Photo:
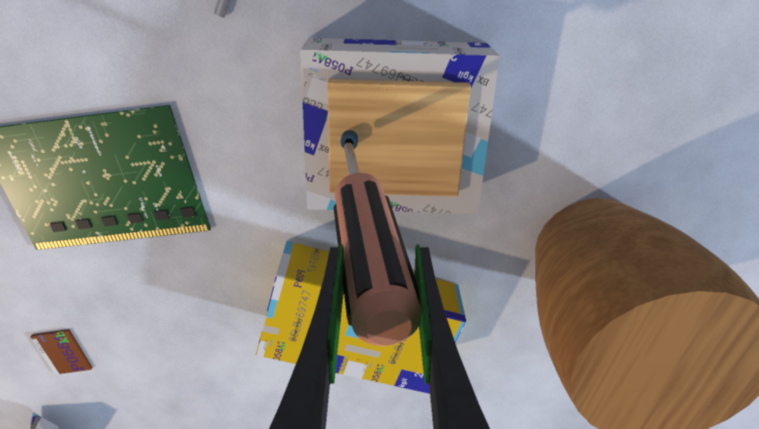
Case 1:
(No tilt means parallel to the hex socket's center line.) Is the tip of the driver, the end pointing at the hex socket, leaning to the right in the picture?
No
